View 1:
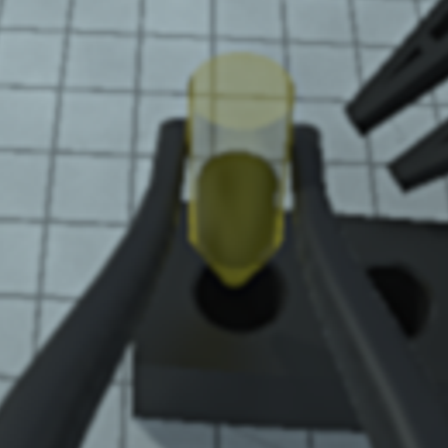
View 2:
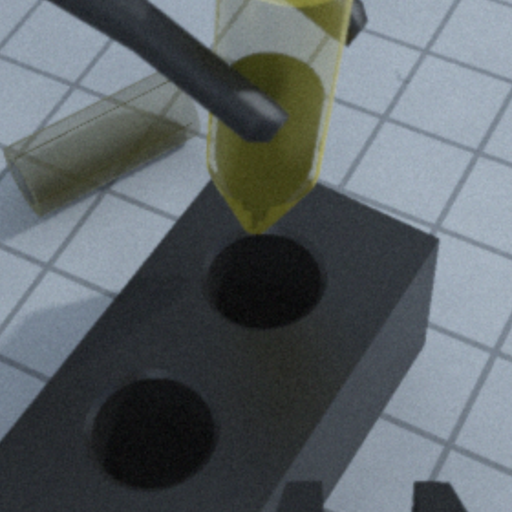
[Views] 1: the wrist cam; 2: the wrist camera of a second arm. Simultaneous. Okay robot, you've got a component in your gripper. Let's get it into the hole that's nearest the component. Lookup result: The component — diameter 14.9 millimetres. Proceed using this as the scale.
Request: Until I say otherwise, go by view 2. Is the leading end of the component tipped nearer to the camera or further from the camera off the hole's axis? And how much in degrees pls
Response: 0°
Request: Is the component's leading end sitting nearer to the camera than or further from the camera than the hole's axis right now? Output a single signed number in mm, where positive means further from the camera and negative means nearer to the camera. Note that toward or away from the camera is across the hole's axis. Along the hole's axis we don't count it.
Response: 2.6
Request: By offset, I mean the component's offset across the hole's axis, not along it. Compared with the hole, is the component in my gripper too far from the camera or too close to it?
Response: It's too far from the camera.
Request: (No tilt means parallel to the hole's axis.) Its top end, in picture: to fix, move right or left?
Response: left
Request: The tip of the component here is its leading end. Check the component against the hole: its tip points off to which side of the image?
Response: Left
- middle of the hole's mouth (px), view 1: [239, 290]
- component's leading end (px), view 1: [234, 275]
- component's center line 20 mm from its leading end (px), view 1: [236, 206]
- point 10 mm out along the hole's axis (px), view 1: [245, 265]
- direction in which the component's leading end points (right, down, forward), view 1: [-0.05, 0.69, 0.73]
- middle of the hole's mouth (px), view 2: [263, 276]
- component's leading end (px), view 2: [255, 223]
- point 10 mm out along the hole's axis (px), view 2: [260, 235]
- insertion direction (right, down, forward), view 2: [0.03, 0.54, 0.84]
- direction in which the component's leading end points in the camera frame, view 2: [-0.09, 0.54, 0.84]
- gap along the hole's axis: 9.3 mm
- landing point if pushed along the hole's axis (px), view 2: [258, 262]
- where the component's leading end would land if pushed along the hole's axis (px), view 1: [229, 299]
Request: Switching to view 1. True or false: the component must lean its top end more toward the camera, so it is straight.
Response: True
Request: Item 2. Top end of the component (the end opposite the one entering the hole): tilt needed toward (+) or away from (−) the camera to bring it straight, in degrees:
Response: 5°
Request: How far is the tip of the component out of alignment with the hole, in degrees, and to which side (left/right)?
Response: 5 degrees, right
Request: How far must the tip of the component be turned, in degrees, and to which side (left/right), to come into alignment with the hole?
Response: 5 degrees, left
